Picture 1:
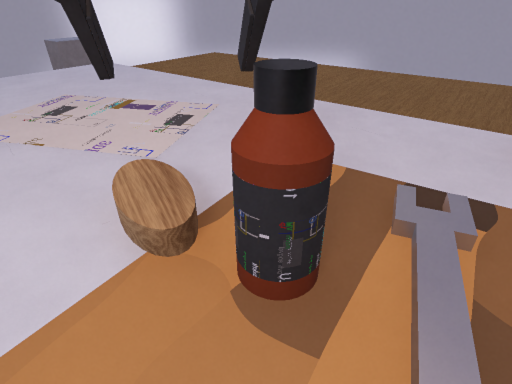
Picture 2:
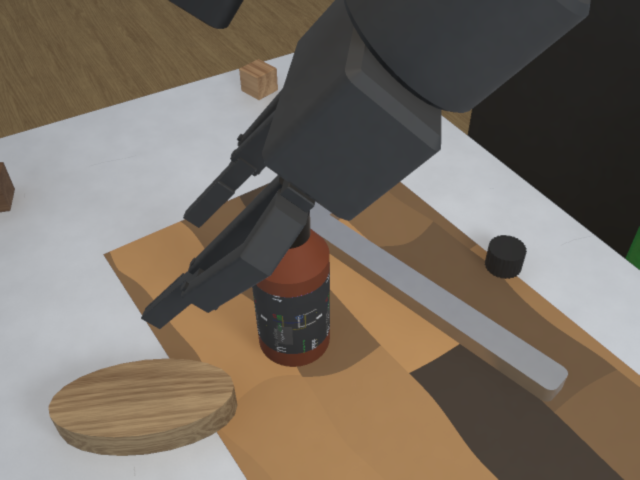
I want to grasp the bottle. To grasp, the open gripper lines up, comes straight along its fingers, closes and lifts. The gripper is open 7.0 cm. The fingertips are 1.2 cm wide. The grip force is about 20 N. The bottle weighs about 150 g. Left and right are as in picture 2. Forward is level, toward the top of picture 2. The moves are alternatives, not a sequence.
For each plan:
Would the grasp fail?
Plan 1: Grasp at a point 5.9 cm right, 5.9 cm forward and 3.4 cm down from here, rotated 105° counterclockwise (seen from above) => Yes
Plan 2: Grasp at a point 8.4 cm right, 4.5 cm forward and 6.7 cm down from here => Yes
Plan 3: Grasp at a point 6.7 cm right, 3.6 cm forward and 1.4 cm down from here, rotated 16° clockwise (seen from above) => No
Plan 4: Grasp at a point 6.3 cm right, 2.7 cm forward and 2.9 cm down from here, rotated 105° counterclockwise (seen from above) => No
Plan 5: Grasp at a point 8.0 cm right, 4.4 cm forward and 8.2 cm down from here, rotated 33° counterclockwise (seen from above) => Yes
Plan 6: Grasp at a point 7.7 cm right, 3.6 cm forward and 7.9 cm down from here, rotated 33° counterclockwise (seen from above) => No
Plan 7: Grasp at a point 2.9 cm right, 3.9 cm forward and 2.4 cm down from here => No
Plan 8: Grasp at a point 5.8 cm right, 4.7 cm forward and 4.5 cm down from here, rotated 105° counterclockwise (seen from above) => No
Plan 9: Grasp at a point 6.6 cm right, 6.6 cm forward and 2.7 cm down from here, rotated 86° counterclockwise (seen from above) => Yes
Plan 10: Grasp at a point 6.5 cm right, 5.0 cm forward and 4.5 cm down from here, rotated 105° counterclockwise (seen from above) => No
